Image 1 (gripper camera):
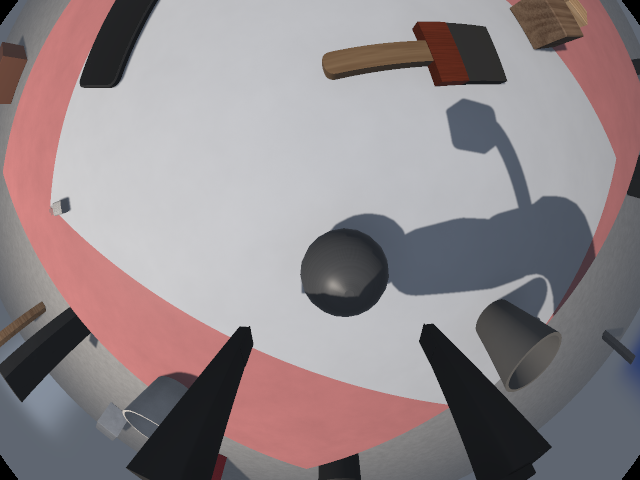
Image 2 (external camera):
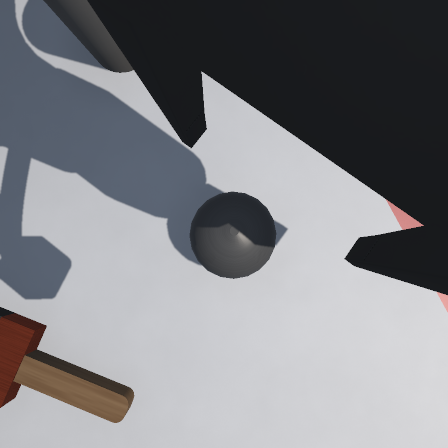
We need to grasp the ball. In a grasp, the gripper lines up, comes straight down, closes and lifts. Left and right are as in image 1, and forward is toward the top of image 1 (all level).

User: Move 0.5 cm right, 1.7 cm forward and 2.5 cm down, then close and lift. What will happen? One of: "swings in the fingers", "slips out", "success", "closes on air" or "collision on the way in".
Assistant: success
